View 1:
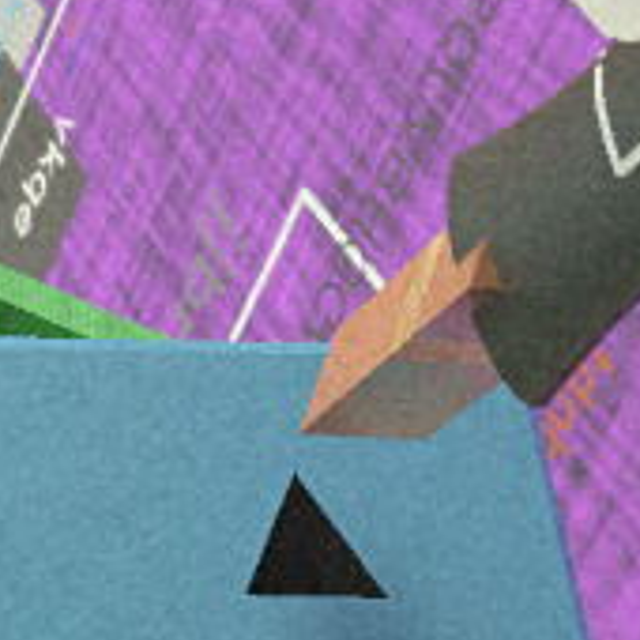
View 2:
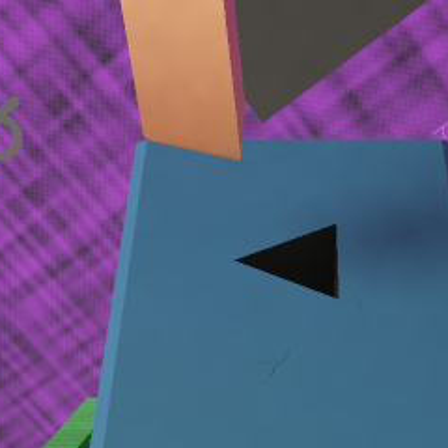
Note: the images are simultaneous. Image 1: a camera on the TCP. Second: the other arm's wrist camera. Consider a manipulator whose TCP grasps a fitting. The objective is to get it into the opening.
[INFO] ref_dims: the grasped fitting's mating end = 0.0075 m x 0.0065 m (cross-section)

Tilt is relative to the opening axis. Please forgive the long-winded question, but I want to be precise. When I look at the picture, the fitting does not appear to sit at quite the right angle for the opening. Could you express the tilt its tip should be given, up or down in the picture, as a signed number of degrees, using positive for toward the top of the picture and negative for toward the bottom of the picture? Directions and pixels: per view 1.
+4°
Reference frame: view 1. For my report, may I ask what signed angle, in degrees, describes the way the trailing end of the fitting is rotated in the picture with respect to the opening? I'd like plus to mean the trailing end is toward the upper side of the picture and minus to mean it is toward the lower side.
+4°
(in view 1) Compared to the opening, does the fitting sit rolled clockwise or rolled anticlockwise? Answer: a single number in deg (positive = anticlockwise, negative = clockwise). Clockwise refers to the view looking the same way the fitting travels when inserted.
0
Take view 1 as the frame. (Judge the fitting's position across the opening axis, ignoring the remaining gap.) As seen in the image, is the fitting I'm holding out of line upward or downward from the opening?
upward
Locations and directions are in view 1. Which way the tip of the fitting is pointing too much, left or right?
It points too much to the left.
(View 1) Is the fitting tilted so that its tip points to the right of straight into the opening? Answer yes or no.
no
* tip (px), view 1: (350, 402)
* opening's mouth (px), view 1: (309, 554)
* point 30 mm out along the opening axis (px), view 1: (520, 401)
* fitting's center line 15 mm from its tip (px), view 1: (477, 295)
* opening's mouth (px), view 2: (303, 260)
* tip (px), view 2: (210, 136)
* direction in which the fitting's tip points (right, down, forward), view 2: [0.07, 0.73, 0.68]
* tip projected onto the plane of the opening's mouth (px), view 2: (217, 259)
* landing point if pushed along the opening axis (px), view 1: (291, 452)
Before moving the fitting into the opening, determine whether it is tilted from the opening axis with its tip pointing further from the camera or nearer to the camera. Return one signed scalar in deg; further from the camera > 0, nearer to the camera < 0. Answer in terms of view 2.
-6
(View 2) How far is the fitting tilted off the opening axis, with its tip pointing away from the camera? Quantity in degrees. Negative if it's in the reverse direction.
-6
